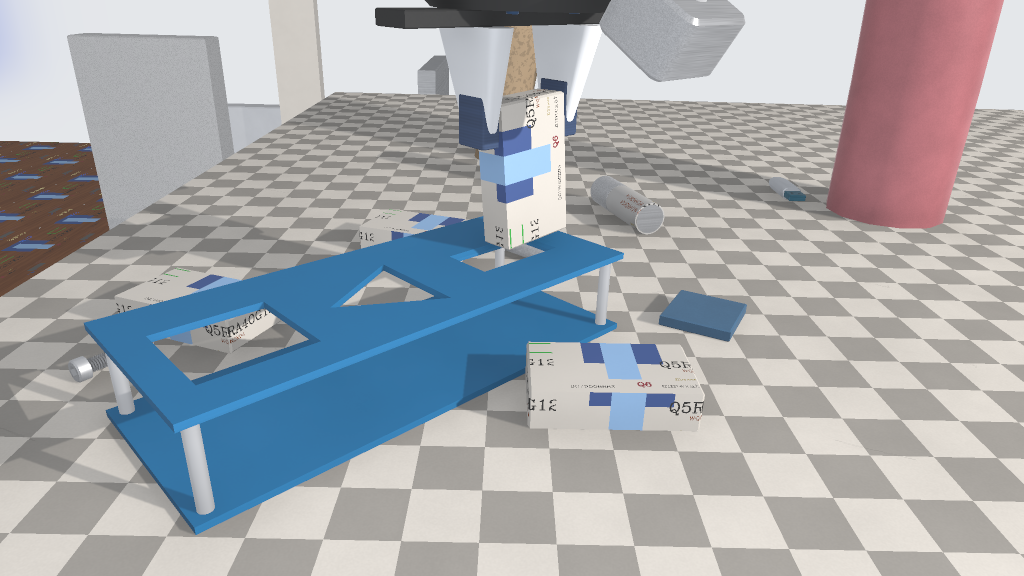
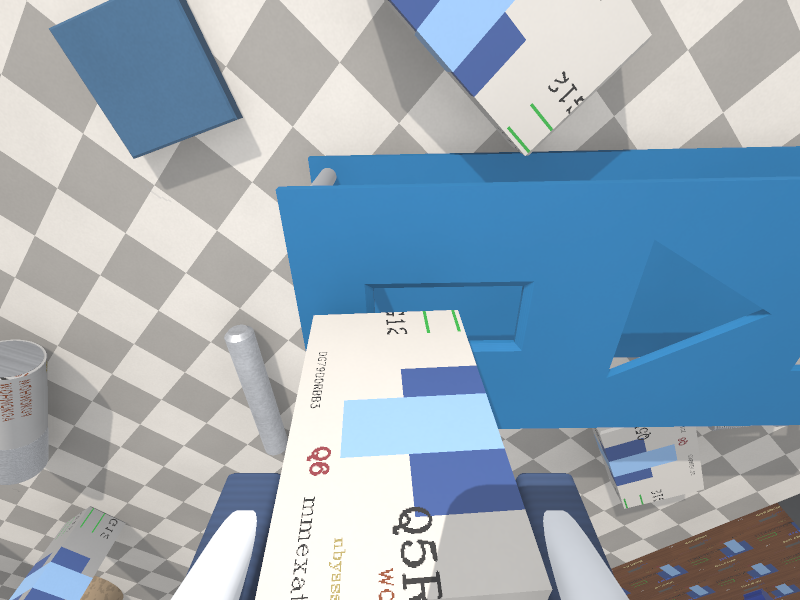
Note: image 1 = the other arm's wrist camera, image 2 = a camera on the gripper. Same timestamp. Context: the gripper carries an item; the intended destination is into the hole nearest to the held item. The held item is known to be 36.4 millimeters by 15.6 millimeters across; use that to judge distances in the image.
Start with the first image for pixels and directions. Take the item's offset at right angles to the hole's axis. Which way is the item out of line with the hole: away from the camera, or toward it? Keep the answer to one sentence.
It is out of line away from the camera.
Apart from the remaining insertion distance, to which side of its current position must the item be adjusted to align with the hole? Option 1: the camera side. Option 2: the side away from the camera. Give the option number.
1
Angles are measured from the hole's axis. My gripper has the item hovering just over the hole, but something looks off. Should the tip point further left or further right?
Further left.
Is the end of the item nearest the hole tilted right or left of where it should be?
right
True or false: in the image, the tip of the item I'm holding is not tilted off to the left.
True
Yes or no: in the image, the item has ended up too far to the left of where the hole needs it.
No
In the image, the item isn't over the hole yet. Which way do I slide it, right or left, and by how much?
Left, 9.9 mm
